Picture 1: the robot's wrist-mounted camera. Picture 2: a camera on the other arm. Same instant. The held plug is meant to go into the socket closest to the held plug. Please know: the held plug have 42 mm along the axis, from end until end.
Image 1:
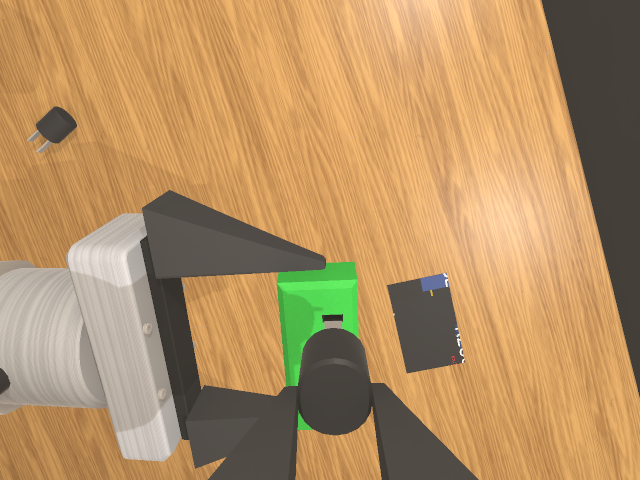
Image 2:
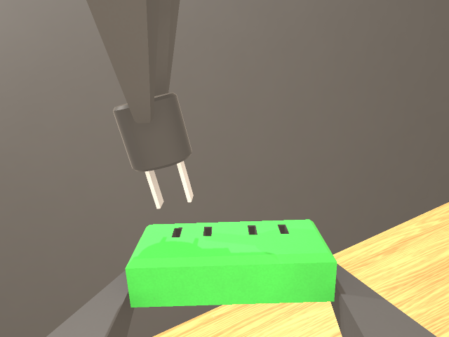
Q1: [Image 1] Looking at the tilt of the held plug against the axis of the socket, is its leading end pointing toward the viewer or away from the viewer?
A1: Away

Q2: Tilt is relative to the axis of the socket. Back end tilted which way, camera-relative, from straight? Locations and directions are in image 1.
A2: Toward the camera.

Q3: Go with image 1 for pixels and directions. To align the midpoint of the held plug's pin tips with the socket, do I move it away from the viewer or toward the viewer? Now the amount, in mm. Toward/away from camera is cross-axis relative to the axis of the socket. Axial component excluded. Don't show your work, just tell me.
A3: 6 mm away
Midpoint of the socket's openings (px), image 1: [333, 332]
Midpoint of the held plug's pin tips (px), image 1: [333, 338]
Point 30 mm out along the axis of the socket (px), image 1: [335, 381]
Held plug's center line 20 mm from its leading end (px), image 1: [333, 363]
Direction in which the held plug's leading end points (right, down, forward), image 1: [0.02, -0.19, 0.98]
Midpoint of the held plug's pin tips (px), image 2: [175, 202]
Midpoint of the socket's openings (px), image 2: [192, 231]
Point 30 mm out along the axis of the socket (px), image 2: [187, 162]
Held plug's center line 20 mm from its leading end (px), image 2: [161, 156]
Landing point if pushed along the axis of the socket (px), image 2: [178, 232]
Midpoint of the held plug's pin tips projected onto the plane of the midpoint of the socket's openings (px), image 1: [332, 319]
